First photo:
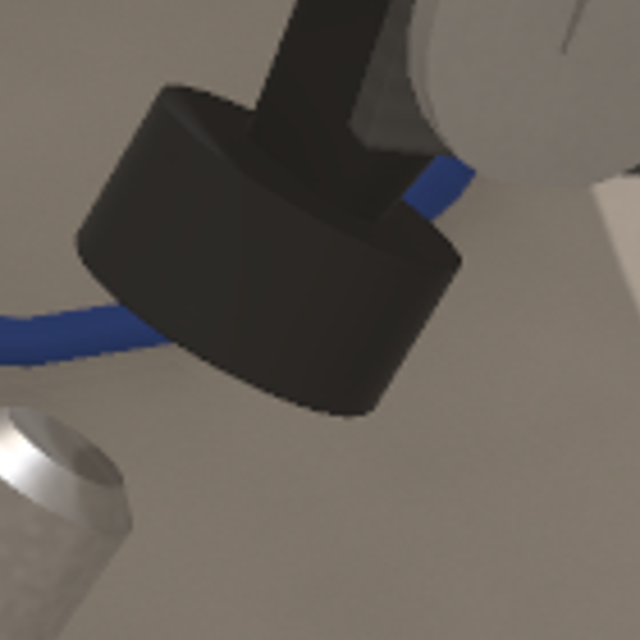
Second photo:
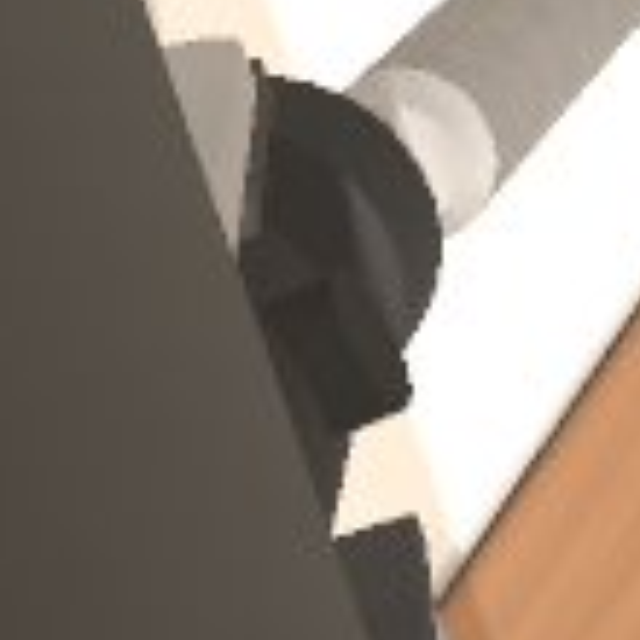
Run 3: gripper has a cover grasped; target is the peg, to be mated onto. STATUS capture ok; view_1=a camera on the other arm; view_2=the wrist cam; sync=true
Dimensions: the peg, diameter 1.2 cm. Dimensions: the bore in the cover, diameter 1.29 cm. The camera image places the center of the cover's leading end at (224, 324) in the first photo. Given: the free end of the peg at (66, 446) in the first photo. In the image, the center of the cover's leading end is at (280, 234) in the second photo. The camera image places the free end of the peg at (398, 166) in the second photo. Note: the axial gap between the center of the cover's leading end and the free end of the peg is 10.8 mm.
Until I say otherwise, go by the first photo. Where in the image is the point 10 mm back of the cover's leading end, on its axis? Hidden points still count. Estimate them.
(309, 182)
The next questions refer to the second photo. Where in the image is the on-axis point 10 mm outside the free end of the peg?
(350, 214)
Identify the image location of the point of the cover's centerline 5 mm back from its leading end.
(259, 262)
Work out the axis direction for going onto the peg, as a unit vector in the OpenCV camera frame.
[0.31, -0.34, 0.89]
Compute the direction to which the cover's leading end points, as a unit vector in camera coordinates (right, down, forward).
[0.24, -0.35, 0.90]
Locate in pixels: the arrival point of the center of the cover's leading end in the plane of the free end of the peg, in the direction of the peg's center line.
(334, 182)
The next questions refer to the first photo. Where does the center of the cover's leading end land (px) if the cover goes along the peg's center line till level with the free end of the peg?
(124, 470)
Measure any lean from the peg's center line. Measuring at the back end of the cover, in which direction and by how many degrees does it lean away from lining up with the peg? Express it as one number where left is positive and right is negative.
+3.8°
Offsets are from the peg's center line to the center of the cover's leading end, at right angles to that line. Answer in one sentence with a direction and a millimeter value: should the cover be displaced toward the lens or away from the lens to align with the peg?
It should be displaced 3 mm toward the lens.
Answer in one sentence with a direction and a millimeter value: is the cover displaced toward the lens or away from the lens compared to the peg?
It is displaced 3 mm away from the lens.
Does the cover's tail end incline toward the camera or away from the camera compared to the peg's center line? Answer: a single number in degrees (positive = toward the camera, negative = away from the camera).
1.0
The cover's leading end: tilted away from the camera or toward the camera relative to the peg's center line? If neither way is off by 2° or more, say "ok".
ok
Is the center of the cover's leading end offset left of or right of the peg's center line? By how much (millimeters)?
right, 4 mm
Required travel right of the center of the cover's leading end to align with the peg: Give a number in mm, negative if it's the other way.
-4
